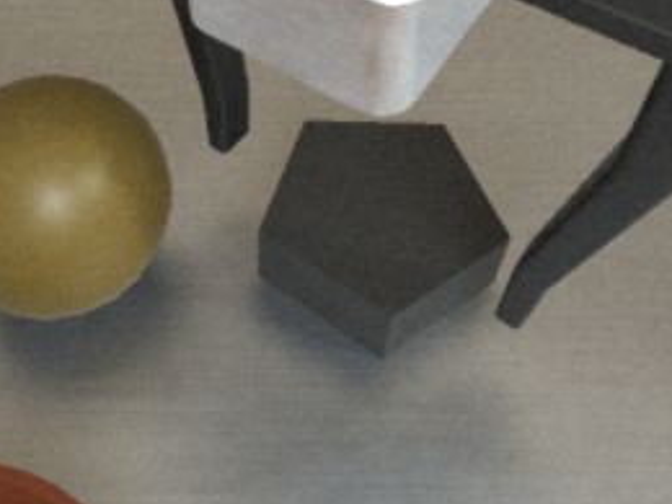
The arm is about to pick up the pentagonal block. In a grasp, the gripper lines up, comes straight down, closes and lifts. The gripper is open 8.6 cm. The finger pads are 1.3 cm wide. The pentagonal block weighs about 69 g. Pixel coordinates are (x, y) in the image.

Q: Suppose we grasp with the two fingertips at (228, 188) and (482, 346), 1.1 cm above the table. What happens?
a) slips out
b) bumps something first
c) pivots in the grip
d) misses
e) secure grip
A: e
